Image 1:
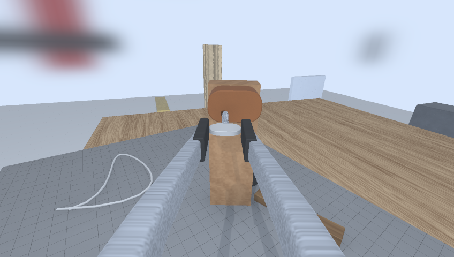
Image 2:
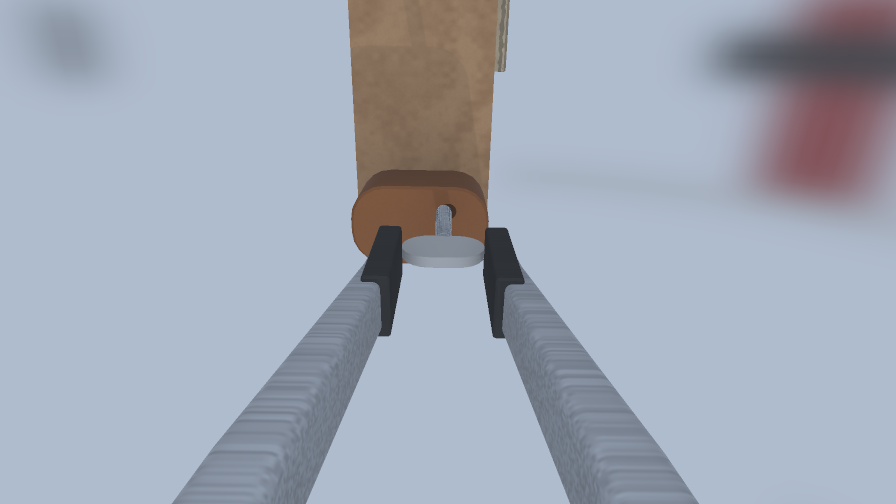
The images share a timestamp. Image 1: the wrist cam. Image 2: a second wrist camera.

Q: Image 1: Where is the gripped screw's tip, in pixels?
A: (225, 113)

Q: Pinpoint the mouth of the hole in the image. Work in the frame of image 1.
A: (223, 113)

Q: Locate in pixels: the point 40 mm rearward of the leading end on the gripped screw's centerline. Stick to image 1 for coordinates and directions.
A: (225, 132)

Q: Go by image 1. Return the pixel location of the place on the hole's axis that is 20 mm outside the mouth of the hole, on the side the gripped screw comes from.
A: (223, 122)

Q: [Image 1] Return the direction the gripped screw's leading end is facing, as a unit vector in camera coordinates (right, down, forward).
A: [0.00, -0.39, 0.92]

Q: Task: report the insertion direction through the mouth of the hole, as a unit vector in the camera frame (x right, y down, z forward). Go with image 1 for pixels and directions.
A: [0.00, -0.39, 0.92]

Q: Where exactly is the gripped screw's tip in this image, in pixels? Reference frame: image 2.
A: (443, 211)

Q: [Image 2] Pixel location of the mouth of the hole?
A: (448, 211)

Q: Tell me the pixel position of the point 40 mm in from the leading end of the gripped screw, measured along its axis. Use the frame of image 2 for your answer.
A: (442, 260)

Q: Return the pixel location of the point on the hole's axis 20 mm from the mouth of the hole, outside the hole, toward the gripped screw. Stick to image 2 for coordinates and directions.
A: (448, 232)

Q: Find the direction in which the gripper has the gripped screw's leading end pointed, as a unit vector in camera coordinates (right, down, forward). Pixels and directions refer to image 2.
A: [0.00, -0.39, 0.92]

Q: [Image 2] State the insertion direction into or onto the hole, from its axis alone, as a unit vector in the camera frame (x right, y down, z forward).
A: [0.00, -0.39, 0.92]

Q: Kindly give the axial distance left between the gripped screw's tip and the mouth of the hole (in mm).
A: 0.2 mm

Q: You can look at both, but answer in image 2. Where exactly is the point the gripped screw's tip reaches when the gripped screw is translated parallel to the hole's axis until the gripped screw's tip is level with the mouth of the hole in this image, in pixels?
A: (443, 211)

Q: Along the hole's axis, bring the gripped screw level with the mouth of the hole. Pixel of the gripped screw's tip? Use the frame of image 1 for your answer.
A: (225, 113)

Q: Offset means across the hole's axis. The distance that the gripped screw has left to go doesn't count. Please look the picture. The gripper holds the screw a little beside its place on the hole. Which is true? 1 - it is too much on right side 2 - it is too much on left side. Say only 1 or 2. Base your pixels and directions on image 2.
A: 2
